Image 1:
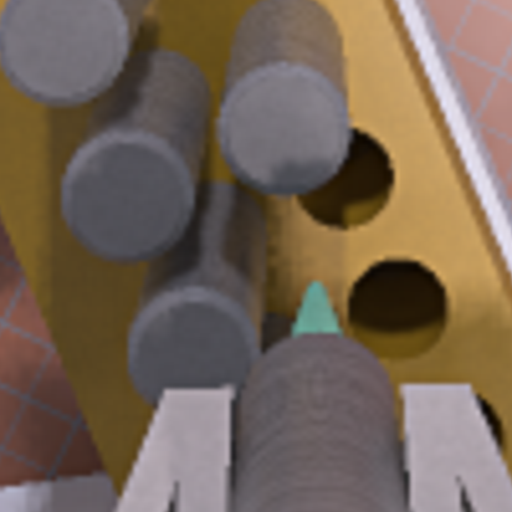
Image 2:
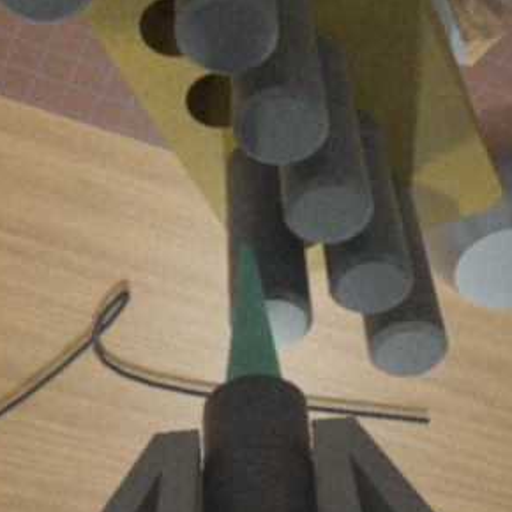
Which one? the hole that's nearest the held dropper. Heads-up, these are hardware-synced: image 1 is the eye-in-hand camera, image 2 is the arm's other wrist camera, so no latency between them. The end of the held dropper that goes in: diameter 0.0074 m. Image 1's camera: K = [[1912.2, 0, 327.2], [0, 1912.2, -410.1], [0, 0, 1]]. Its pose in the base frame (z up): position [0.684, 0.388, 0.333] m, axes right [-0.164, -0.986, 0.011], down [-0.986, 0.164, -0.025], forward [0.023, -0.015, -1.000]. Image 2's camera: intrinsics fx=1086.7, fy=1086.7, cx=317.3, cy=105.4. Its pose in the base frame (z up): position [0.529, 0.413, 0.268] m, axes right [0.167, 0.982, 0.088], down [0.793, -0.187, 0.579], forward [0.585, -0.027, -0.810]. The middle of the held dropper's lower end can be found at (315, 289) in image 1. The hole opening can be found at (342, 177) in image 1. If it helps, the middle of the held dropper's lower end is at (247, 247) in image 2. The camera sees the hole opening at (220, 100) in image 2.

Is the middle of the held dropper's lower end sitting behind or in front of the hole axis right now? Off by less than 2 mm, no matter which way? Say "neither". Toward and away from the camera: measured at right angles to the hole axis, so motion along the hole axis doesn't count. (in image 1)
neither
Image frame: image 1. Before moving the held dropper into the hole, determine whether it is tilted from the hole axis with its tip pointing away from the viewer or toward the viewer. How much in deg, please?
0°
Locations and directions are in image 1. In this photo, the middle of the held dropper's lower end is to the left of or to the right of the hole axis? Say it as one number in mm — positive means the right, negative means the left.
-3
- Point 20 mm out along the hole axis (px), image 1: (346, 236)
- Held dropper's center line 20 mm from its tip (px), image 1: (317, 376)
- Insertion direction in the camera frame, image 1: [-0.01, 0.02, 1.00]
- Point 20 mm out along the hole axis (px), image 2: (222, 181)
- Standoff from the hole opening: 34 mm
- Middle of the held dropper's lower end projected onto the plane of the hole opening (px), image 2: (239, 98)
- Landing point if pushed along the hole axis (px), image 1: (314, 180)
